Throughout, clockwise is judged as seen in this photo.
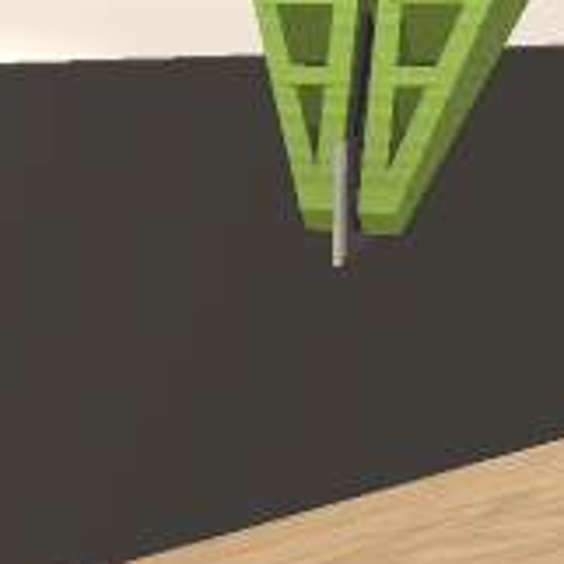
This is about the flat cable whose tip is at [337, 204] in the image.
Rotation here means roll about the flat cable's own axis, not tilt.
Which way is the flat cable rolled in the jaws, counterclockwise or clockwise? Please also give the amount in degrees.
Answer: 0.0 deg
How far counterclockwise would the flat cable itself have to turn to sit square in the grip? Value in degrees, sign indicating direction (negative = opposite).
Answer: 0.0
